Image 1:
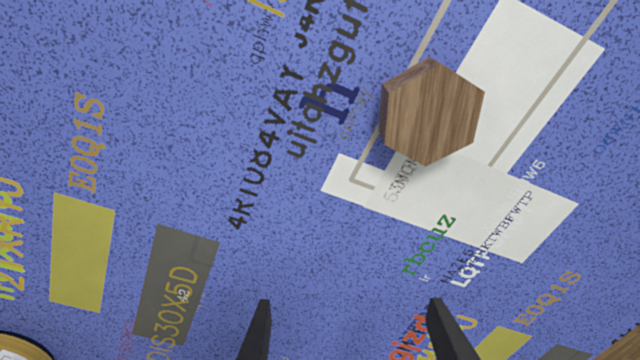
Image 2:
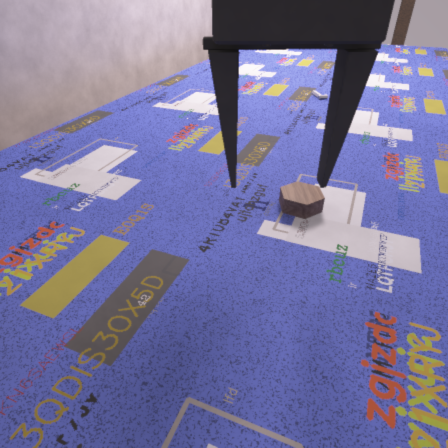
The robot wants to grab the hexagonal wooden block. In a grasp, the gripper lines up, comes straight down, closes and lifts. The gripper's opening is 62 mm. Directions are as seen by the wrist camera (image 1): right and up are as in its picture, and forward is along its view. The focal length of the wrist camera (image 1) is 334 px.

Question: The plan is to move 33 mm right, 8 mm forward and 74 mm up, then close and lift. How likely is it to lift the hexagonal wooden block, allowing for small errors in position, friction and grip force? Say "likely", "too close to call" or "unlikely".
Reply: too close to call
